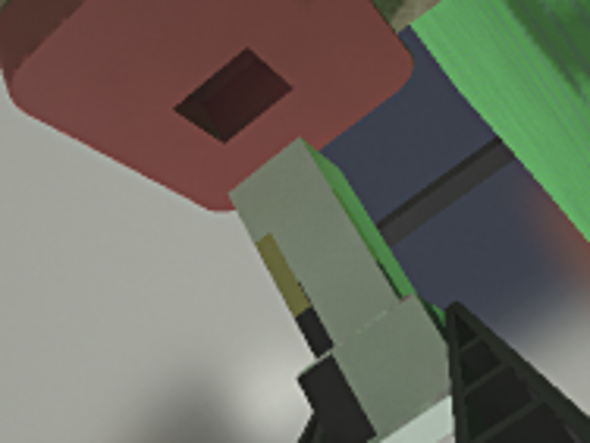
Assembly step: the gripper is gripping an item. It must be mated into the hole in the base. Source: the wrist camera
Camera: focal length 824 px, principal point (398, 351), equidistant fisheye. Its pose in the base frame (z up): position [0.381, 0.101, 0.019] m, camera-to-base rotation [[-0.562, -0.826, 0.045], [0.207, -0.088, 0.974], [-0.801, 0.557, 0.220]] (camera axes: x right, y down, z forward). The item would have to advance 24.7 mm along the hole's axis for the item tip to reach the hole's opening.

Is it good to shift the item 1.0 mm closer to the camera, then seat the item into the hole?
Yes. It's already straight, so go ahead.
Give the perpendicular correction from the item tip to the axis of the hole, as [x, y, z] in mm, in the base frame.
[0.3, -1.1, 0.3]
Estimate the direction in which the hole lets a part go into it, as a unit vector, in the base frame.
[0.96, 0.29, 0.00]
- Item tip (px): (285, 180)
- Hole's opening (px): (234, 98)
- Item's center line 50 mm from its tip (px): (405, 387)
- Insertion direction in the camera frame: [-0.48, -0.82, 0.32]
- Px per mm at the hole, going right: 4.6
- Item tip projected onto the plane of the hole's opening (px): (238, 99)
